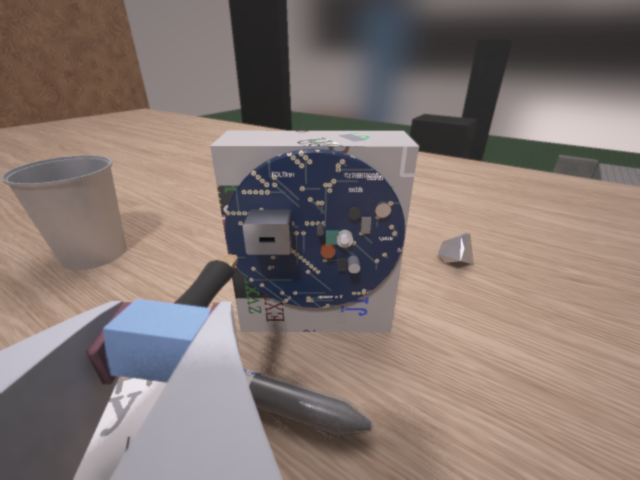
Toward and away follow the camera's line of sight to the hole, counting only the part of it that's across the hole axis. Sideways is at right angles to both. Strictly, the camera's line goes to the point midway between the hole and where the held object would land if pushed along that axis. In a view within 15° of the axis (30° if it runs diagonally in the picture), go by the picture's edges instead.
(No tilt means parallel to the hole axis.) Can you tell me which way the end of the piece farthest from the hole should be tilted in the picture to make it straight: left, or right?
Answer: Right
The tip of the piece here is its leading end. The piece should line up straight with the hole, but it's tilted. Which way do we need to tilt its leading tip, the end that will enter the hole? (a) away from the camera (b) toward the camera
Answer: b
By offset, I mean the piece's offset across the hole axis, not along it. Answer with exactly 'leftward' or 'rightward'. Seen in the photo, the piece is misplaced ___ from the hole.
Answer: leftward
